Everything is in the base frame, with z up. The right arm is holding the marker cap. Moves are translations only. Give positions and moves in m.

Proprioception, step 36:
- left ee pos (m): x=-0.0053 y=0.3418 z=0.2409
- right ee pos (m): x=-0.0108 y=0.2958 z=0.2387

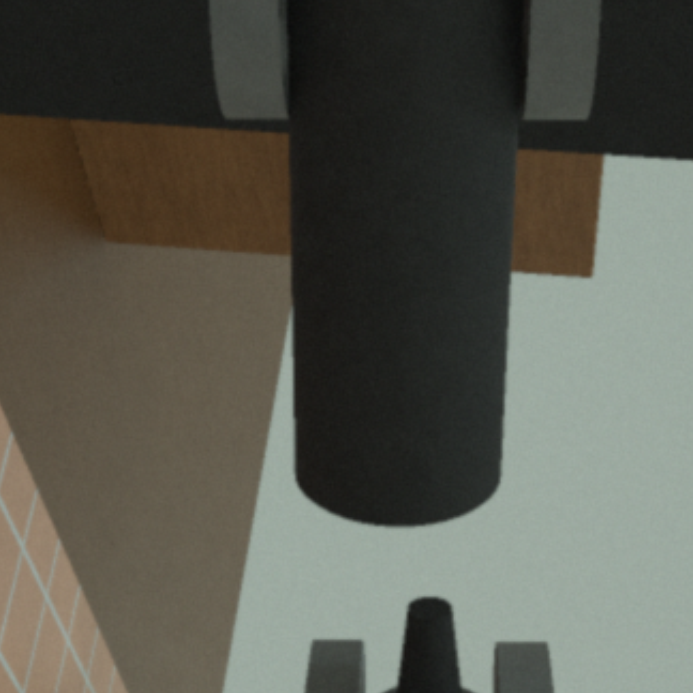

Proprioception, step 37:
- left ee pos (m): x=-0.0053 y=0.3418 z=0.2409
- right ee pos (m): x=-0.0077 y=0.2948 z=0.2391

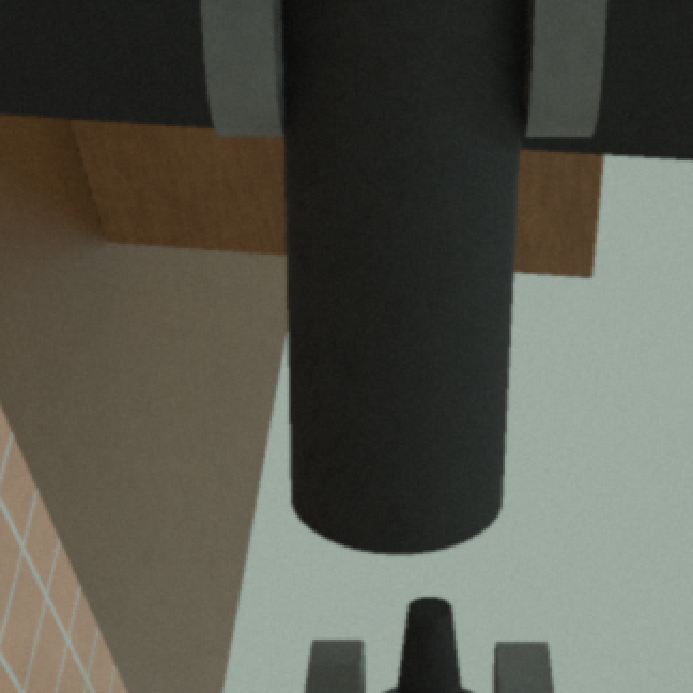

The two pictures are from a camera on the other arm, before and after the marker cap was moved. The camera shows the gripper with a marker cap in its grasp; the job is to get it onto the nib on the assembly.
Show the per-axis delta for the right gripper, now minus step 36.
x=0.0031 y=-0.0010 z=0.0004
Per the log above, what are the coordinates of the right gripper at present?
x=-0.0077 y=0.2948 z=0.2391
